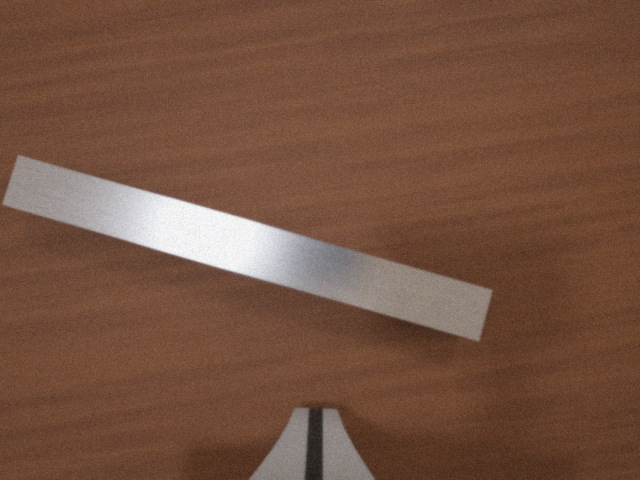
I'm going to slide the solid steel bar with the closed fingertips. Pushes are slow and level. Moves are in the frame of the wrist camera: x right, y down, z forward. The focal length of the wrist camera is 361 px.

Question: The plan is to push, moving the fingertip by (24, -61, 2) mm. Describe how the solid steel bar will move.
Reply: It slides, and turns counterclockwise by about 20° (seen from above).

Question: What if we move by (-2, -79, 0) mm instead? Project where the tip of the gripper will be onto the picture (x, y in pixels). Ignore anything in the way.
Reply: (311, 175)
